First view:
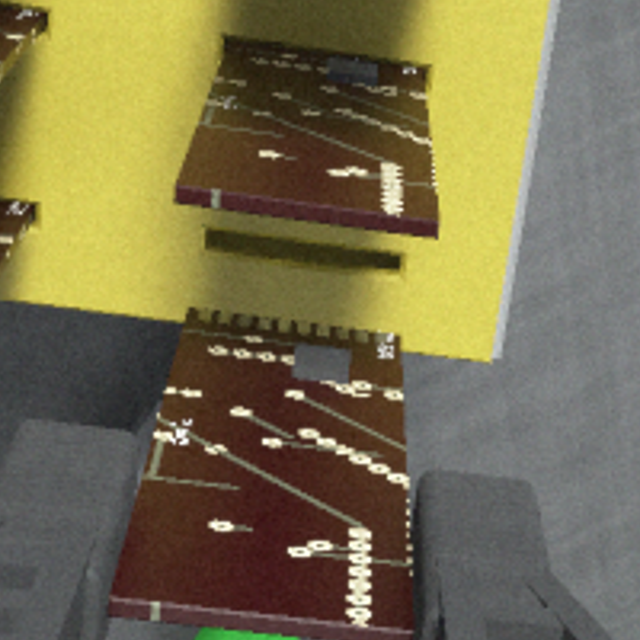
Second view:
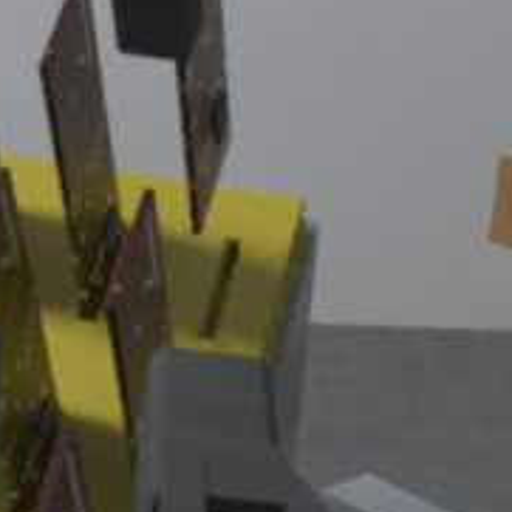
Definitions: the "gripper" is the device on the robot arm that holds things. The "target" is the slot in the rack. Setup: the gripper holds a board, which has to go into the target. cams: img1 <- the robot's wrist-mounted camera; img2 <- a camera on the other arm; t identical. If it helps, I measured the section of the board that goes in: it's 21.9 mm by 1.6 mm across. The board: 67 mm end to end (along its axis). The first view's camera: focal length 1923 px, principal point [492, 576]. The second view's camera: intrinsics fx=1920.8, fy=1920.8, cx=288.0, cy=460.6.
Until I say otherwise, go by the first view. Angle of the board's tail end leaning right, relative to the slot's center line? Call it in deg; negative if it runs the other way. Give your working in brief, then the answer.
Tip at [294, 327]
50 mm back along its center line: [272, 527]
If it were straight, that would be at [270, 528]
The difference has a component of 1.8 px right
At about 12.63 px/mm, that's 1.8 / 12.63 = 0.1 mm
Its tail end leans asin(0.1 / 50) = 0° that way
Final answer: 0

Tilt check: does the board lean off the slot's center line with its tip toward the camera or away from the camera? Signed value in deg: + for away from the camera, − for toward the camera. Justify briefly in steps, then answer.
If it were straight, the board would be seen about 19° from end-on
It's seen about 19° from end-on
Its tail end leans 19 - 19 = 0°
Final answer: 0

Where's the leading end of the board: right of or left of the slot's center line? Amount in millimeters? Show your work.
Tip at [294, 327], slot at [303, 253]
Gap along the axis ≈ 26.9 mm
Pushed straight in, it lands at [303, 253]
Its miss has a component of 0.0 px left
Scale that way ≈ 8.71 px/mm
Offset = 0.0 / 8.71 = 0.0 mm
Final answer: 0.0 mm

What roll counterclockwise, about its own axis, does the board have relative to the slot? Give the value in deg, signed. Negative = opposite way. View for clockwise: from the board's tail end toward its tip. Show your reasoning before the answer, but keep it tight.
Across its tip, its midline runs from [187, 313] to [399, 341]
Matched to the slot, that would run from [187, 313] to [399, 341]
So it's rolled about 0°
Final answer: 0
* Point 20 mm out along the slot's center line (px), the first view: [296, 307]
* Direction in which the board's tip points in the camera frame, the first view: [-0.06, -0.43, 0.90]
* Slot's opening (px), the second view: [220, 286]
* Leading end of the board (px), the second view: [212, 185]
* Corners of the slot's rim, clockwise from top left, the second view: [228, 237], [241, 239], [212, 338], [198, 336]
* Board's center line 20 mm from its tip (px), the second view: [204, 100]
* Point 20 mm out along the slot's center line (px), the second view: [214, 213]
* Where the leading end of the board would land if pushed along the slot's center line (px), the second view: [220, 286]

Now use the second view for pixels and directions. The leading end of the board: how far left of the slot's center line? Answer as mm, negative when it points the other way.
0.1
